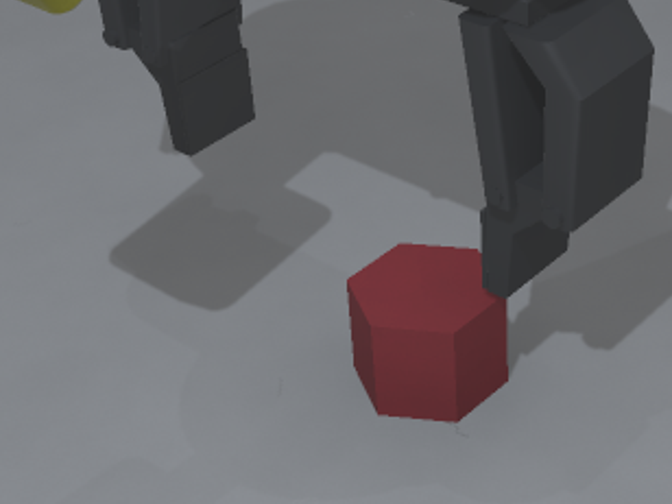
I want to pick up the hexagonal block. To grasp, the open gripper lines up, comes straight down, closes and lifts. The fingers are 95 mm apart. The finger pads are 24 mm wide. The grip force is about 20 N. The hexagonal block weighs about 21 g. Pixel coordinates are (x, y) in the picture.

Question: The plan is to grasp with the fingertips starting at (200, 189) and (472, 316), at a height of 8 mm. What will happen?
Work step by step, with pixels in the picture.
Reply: Way in: a finger hits the hexagonal block at (480, 253).
Answer: A finger hits the hexagonal block on the way in.
